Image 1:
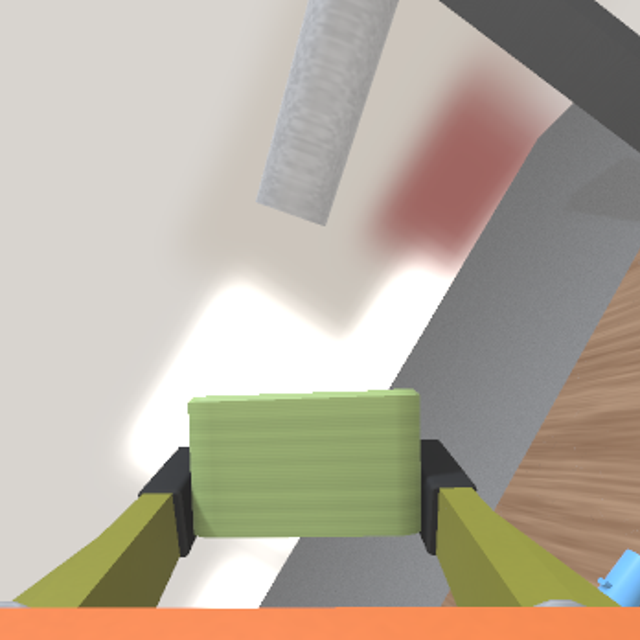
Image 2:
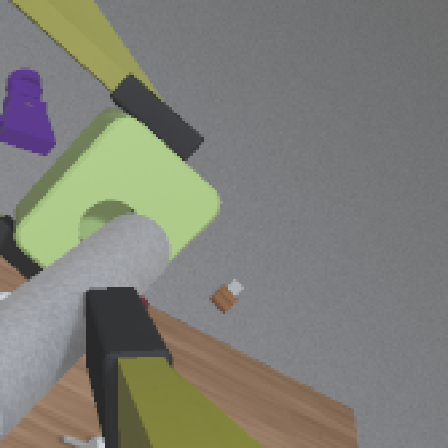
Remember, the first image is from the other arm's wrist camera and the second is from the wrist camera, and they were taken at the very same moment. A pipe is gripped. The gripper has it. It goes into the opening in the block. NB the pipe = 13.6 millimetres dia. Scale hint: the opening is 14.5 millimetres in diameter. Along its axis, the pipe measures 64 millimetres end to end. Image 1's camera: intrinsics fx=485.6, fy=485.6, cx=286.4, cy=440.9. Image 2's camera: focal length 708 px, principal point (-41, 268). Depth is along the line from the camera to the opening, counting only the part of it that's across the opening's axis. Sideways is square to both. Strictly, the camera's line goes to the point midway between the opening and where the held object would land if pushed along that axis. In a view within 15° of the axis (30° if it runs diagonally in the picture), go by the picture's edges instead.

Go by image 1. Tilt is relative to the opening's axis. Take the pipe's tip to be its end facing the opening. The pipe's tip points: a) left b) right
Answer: a
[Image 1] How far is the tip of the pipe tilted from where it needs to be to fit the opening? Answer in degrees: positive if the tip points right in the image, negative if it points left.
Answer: -20°
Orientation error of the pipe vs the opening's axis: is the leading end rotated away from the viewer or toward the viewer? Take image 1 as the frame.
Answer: Away
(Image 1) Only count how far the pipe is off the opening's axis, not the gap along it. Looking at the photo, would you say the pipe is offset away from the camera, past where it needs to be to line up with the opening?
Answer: No
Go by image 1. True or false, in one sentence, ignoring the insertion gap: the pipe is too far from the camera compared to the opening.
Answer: False, it is not too far from the camera.
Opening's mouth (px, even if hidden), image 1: (317, 393)
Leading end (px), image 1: (290, 214)
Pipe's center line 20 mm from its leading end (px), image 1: (327, 89)
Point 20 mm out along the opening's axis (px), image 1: (314, 290)
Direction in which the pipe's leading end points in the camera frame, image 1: [-0.30, 0.86, 0.41]
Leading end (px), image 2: (134, 248)
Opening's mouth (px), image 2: (109, 230)
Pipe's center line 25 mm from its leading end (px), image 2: (80, 295)
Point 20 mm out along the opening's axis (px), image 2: (122, 254)
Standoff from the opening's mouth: 33.2 mm
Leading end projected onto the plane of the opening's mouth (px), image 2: (111, 209)
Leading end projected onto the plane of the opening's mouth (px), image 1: (296, 394)
